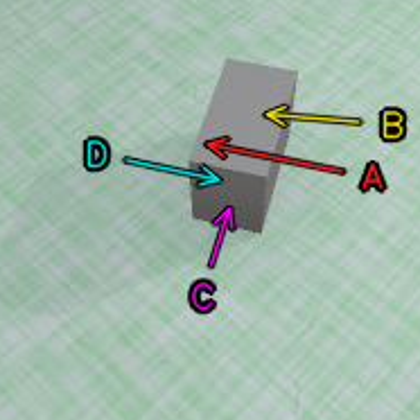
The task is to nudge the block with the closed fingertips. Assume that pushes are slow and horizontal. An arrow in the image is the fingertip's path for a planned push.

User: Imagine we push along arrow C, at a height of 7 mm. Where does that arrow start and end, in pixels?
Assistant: From (210, 265) to (229, 208)

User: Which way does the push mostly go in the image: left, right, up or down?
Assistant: up

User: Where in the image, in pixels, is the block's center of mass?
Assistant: (244, 146)

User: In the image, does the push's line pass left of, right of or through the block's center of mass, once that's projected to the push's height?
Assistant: Through it

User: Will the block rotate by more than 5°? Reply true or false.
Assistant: false
